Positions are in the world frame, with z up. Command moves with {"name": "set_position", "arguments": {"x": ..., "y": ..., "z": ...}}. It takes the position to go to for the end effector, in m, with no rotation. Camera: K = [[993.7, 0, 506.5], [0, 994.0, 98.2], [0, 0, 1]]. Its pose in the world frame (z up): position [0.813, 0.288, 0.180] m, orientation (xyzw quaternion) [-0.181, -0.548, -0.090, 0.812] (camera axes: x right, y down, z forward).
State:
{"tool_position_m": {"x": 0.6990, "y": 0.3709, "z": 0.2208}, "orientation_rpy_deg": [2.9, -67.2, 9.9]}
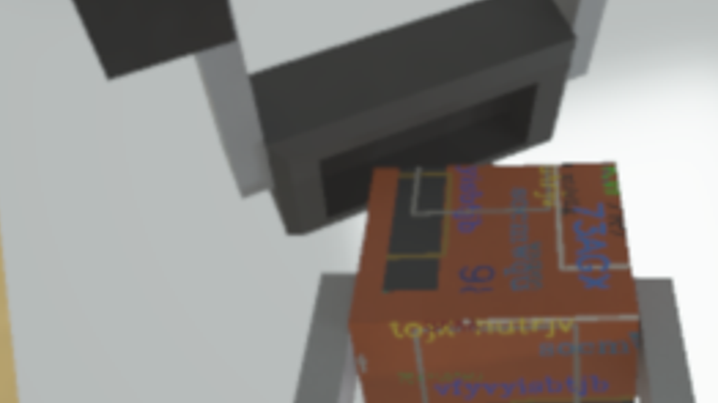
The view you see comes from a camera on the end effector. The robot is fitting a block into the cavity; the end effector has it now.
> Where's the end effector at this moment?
{"x": 0.6990, "y": 0.3709, "z": 0.2208}
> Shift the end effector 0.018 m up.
{"name": "set_position", "arguments": {"x": 0.6990, "y": 0.3709, "z": 0.2388}}
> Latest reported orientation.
[2.9, -67.2, 9.9]
